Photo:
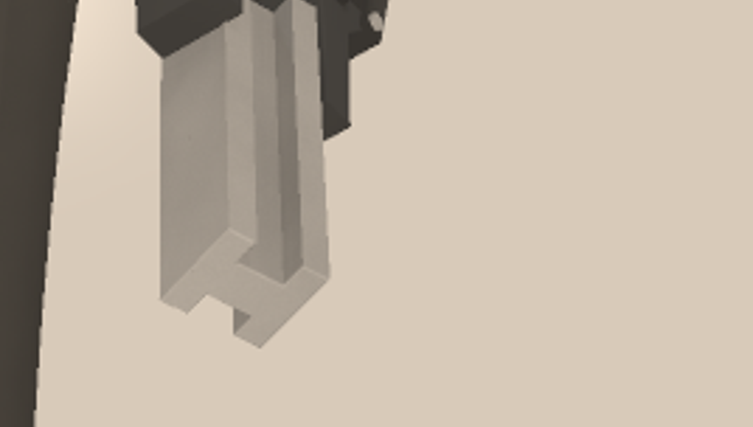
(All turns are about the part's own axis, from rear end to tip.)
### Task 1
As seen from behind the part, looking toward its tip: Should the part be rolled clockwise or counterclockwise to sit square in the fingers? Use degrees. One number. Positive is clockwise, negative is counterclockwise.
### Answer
-19
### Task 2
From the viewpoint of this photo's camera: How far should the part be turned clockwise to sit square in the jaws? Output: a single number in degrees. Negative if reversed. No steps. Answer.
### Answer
+19
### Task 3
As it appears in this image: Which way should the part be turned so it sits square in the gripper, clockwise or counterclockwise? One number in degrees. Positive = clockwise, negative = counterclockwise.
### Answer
+19
